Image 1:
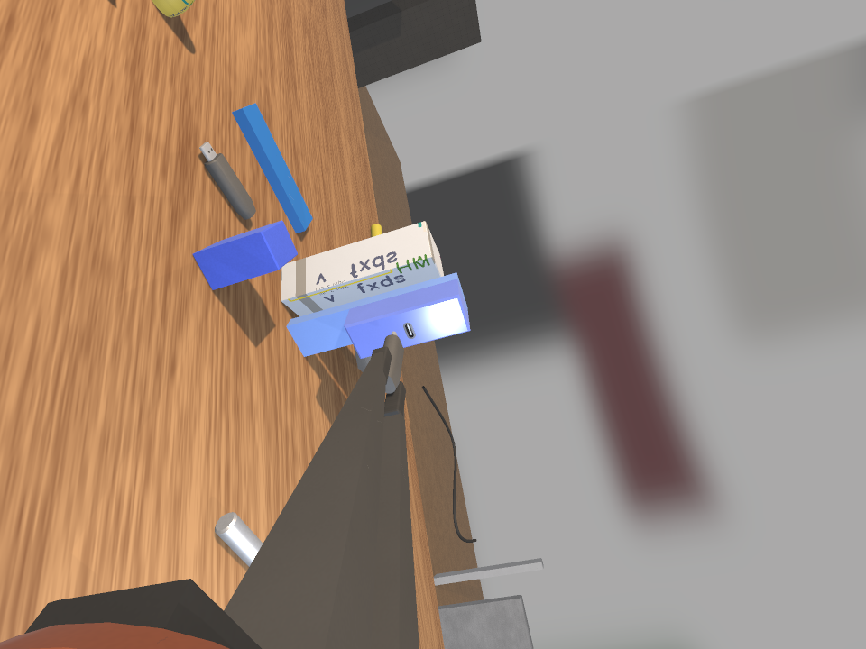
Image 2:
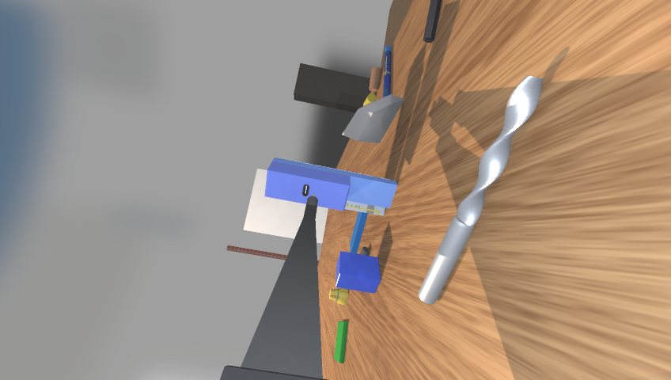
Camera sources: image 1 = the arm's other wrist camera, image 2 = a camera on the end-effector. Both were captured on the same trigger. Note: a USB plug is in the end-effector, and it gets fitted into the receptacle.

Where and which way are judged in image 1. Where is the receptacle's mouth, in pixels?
(409, 330)
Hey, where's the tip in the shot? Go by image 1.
(395, 337)
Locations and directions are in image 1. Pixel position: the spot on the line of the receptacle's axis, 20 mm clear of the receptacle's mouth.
(407, 352)
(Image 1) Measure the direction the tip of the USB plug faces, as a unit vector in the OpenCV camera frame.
[0.03, -0.49, 0.87]
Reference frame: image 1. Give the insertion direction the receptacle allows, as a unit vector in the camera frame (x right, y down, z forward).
[0.01, -0.53, 0.85]
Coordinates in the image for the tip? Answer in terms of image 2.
(312, 198)
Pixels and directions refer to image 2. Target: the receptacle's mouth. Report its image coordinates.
(305, 190)
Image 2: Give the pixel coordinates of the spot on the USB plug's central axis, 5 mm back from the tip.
(312, 201)
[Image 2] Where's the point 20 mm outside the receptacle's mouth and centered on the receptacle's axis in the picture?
(302, 203)
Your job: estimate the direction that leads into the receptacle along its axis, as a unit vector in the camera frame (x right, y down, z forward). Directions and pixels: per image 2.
[0.02, -0.46, 0.89]
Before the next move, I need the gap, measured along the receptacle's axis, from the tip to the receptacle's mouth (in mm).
6.7
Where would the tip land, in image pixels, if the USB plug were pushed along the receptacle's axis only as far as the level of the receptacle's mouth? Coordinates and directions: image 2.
(313, 194)
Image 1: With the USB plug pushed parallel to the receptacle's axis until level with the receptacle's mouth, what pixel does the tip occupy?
(396, 330)
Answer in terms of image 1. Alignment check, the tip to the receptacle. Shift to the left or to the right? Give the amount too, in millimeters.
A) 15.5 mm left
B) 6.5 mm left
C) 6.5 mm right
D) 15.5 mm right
C
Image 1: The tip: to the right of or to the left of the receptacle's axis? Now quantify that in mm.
6.5 mm left
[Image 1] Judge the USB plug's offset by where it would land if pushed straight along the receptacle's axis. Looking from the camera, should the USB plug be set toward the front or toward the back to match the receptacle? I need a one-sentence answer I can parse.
It should be set toward the front.
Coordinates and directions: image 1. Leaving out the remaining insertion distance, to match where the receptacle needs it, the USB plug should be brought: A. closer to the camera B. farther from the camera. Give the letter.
A
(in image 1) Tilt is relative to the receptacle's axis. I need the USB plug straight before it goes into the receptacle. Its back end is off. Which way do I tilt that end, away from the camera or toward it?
Away from the camera.
